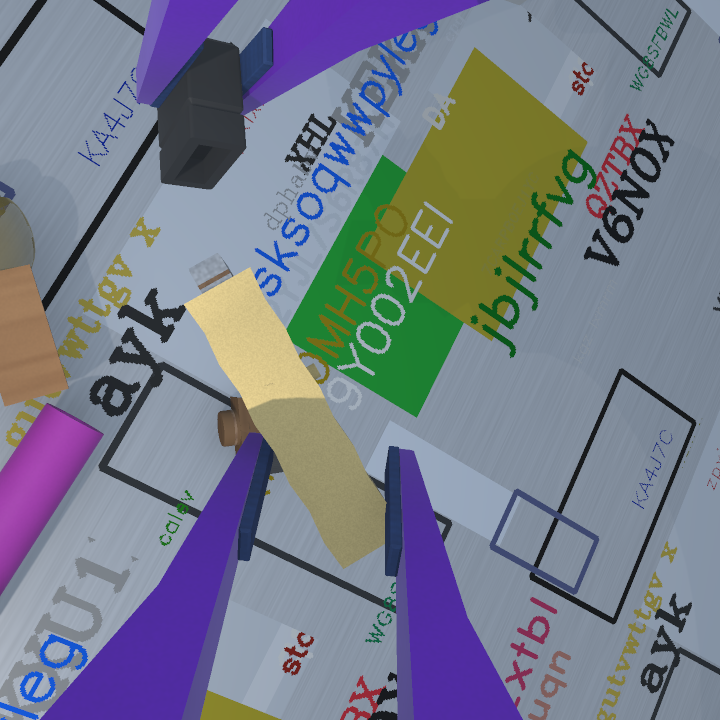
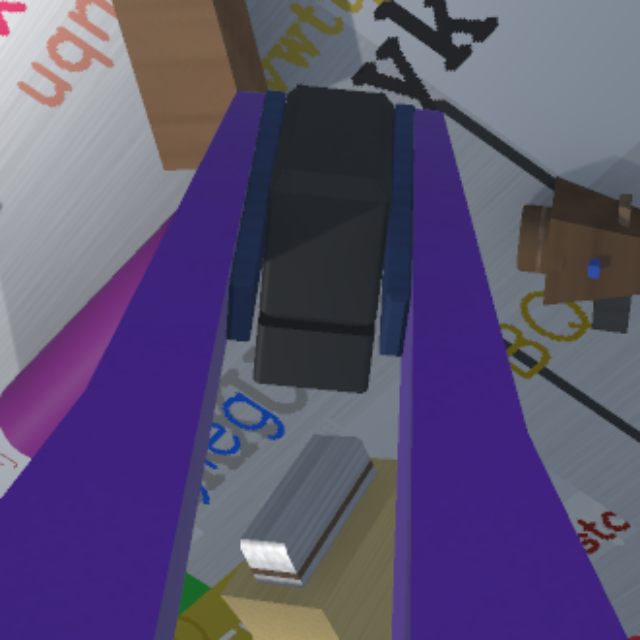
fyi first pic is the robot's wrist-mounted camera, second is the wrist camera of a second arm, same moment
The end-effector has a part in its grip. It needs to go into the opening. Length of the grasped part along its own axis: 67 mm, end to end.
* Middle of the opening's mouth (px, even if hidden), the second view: (316, 323)
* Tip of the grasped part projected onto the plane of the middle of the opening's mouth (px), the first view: (201, 165)
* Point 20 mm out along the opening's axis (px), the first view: (207, 255)
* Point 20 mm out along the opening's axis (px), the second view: (301, 470)
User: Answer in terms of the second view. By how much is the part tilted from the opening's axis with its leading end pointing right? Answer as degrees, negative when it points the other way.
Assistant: -27.6
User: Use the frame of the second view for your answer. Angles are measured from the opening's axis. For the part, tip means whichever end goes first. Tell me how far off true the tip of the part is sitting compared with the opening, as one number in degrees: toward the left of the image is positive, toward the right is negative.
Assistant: 27.6°
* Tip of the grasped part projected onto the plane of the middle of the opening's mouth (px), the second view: (316, 323)
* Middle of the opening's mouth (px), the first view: (201, 165)
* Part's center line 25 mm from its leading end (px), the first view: (268, 369)
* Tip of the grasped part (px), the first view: (207, 265)
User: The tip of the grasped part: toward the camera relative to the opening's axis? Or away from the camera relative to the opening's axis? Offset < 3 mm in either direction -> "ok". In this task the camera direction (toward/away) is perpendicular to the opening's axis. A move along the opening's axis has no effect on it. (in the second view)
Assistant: ok
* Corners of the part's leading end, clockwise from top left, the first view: (188, 268), (217, 252), (225, 262), (199, 277)
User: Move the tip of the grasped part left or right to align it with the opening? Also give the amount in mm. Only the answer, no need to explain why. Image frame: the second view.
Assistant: 0.0 mm
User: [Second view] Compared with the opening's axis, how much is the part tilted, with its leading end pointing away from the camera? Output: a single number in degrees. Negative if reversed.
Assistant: 2.0
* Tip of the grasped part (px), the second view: (299, 486)
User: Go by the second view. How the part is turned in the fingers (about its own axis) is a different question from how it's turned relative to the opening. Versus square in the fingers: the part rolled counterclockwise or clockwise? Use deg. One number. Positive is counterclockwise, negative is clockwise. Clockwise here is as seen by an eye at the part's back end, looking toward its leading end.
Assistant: -5.2
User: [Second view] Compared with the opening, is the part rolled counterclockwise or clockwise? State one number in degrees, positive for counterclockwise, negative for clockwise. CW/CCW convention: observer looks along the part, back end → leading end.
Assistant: 28.3
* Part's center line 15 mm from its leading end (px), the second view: (348, 584)
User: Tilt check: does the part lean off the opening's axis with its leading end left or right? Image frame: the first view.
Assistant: Left
